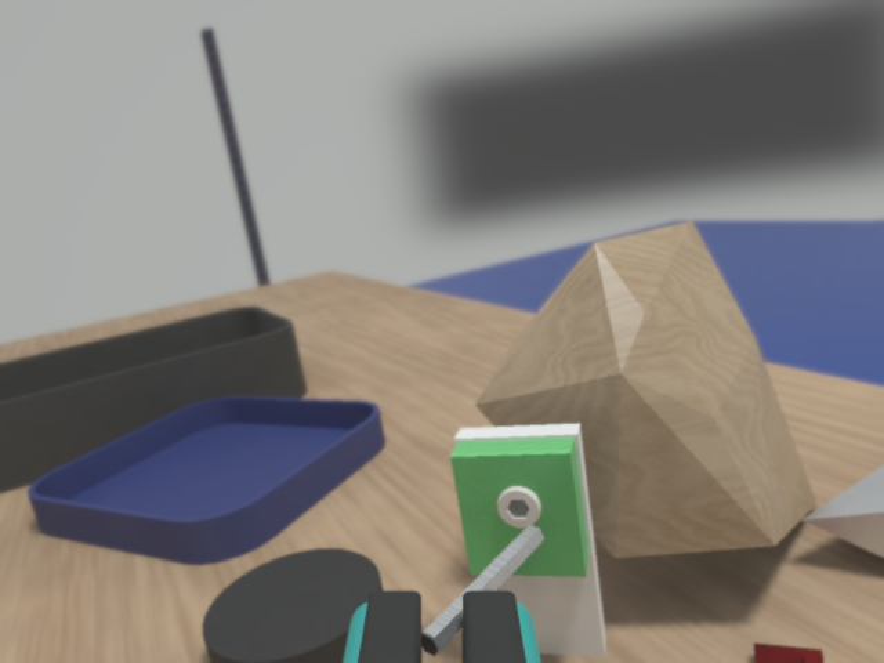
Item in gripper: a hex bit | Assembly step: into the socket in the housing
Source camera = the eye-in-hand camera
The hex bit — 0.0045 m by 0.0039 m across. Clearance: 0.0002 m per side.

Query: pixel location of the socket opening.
[518, 509]

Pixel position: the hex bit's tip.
[535, 534]

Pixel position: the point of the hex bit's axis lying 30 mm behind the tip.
[445, 627]

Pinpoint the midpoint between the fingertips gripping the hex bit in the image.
[441, 627]

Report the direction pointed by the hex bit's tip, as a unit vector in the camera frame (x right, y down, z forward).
[0.59, -0.29, 0.75]

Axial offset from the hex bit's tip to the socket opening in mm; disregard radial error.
9.9 mm

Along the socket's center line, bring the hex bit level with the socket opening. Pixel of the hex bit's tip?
[541, 508]

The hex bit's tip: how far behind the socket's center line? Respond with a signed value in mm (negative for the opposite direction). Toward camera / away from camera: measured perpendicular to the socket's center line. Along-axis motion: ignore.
-2.1

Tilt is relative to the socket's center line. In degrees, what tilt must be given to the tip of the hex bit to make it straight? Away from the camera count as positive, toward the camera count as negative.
+8.2°

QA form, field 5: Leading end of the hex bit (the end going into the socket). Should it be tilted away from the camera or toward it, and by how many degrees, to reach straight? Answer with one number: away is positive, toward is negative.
8.2°

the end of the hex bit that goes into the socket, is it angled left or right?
right

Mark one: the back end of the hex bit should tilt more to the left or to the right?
right

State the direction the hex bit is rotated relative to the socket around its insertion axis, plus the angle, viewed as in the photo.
clockwise, 9.2°

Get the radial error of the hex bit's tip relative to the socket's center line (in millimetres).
5.0 mm
